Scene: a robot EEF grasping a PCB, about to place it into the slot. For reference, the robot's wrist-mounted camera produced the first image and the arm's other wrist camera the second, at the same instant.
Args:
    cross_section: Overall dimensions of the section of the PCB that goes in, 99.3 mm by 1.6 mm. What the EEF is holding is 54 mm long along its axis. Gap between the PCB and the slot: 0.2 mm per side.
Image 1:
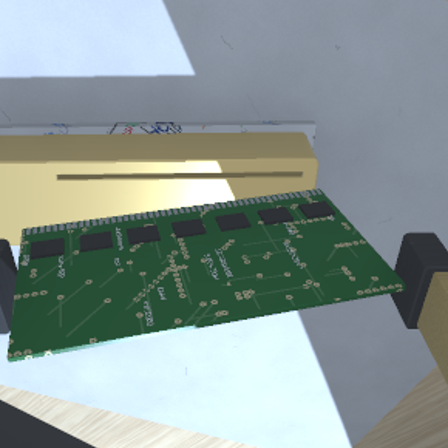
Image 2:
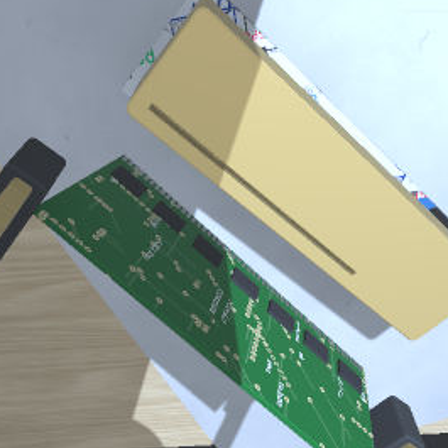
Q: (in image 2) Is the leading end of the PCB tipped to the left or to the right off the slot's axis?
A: right
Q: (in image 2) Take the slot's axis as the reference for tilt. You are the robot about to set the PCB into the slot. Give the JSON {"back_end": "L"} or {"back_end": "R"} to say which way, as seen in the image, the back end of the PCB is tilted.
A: {"back_end": "L"}
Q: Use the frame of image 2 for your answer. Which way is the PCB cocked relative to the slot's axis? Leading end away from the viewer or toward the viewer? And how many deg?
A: away, 10 degrees
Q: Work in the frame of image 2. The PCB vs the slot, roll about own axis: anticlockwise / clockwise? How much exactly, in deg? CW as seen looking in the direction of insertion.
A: 0 degrees
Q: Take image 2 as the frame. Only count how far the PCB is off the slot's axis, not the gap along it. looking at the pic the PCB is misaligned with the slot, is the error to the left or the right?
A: to the left
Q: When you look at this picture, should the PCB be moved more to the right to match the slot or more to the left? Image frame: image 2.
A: right
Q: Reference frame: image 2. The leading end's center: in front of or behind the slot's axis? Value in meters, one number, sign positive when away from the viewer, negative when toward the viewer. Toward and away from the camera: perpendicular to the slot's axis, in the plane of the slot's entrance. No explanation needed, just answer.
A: 0.0041
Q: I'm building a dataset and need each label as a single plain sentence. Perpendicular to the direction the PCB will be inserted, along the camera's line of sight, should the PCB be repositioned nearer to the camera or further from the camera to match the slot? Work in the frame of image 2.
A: It should be repositioned nearer to the camera.
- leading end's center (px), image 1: (179, 209)
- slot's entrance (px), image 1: (179, 176)
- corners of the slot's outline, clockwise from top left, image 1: (61, 175), (297, 172), (297, 177), (62, 179)
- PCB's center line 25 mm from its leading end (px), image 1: (195, 253)
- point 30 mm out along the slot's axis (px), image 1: (176, 214)
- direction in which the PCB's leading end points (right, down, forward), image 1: [-0.23, -0.57, 0.79]
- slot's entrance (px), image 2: (262, 198)
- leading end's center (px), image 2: (249, 268)
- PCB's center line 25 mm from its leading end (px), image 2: (237, 305)
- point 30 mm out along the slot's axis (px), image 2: (268, 239)
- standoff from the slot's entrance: 0.0395 m
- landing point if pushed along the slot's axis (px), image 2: (244, 211)
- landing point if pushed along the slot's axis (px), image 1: (182, 158)
